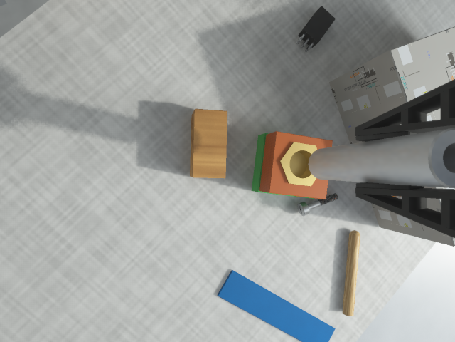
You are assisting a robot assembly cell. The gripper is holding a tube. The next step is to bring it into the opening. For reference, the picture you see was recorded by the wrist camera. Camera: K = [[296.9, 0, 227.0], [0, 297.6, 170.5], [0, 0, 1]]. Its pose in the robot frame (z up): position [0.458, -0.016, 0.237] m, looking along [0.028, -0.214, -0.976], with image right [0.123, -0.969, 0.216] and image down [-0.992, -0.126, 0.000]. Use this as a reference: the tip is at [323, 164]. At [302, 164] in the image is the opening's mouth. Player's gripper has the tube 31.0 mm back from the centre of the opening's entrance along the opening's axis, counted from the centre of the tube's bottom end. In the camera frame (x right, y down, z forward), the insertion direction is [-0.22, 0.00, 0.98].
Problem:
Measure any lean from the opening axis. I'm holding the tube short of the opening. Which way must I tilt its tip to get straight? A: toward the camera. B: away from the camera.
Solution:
A
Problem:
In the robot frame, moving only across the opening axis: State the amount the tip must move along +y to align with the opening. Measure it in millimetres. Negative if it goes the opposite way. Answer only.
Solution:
-1.8
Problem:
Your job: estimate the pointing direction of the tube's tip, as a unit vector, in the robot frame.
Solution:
[0.01, -0.06, -1.00]
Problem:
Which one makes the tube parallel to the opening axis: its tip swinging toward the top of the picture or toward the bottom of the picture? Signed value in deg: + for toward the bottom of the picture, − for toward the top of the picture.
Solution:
0
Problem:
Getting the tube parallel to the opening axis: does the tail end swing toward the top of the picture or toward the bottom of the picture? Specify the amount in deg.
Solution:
0°
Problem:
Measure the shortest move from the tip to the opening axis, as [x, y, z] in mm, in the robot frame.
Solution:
[0.8, -1.8, 0.0]
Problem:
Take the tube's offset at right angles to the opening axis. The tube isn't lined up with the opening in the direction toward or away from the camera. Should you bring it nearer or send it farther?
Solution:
Farther
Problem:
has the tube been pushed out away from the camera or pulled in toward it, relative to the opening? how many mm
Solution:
pulled in toward the camera, 1.9 mm
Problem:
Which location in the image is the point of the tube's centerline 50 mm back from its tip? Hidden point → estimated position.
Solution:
[375, 161]
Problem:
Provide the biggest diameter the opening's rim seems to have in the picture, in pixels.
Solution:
28 px
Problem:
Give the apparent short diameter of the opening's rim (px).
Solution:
26 px
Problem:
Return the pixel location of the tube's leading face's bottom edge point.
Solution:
[323, 179]
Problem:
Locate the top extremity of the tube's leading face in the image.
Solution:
[322, 148]
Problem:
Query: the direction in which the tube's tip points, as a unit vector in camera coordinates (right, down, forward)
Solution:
[-0.15, 0.00, 0.99]
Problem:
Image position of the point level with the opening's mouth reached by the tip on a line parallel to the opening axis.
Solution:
[300, 165]
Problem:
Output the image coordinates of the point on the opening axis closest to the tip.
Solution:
[325, 163]
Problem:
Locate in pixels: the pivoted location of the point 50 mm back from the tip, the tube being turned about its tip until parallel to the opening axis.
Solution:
[381, 161]
